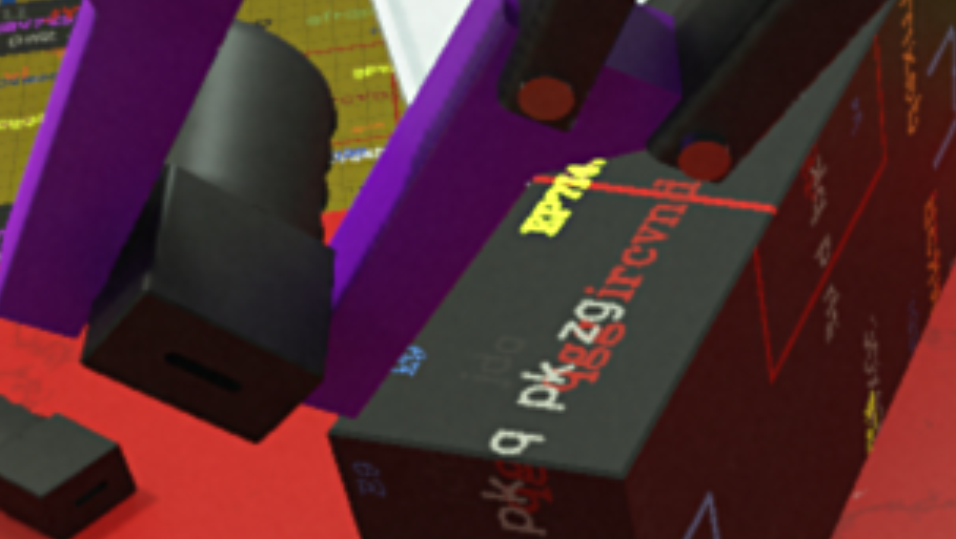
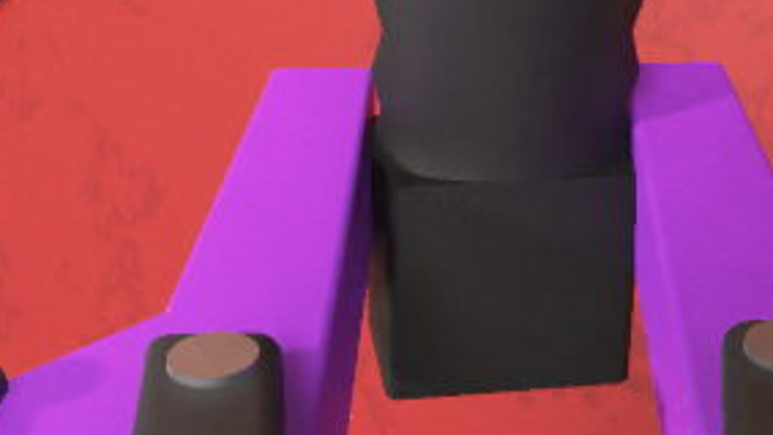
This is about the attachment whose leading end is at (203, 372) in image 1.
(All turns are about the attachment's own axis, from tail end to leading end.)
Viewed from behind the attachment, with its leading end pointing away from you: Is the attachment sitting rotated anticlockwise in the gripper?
Yes
